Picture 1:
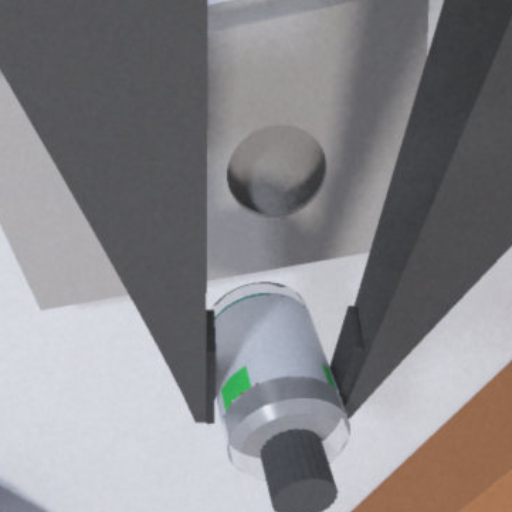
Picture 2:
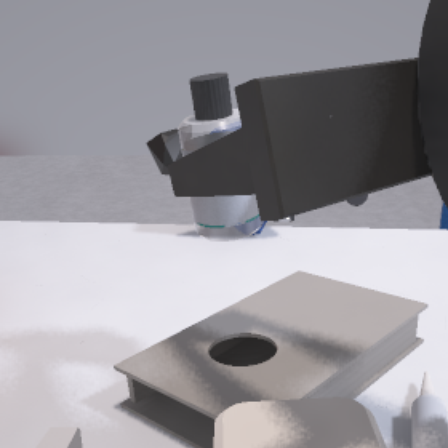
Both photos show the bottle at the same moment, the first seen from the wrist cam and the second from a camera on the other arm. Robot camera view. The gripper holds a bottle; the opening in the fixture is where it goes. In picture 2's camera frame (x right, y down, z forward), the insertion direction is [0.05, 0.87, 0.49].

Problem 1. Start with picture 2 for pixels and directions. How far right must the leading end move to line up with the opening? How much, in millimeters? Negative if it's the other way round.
2.4
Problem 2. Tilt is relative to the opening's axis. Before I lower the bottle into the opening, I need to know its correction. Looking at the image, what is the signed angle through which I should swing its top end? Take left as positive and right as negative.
-5°
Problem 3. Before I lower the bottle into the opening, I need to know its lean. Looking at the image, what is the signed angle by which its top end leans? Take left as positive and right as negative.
5°
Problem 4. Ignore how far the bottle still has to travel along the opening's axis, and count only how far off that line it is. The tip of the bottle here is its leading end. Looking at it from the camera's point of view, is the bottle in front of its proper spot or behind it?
behind
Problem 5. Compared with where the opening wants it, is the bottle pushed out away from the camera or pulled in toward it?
Pushed out
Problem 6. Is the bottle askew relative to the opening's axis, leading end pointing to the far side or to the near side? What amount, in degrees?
3 deg to the far side
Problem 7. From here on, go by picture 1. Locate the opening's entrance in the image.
(276, 173)
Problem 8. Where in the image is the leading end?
(255, 319)
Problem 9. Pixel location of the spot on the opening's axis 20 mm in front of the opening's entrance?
(284, 215)
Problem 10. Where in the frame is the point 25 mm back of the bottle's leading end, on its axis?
(276, 396)
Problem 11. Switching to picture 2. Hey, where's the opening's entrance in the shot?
(242, 348)
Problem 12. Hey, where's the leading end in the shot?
(230, 230)
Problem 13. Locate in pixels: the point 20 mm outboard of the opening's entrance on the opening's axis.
(240, 299)
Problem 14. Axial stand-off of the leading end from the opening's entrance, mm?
40.5 mm
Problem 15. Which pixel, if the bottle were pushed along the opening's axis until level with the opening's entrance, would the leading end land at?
(235, 328)
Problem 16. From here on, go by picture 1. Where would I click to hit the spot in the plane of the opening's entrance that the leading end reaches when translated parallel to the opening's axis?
(243, 224)
